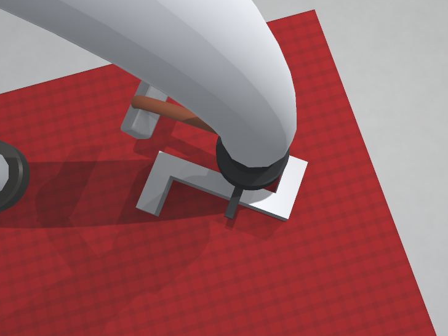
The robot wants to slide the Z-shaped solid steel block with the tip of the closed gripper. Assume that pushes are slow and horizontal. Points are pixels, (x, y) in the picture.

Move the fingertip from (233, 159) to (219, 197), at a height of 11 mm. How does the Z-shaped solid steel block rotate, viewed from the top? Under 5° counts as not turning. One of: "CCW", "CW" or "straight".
straight
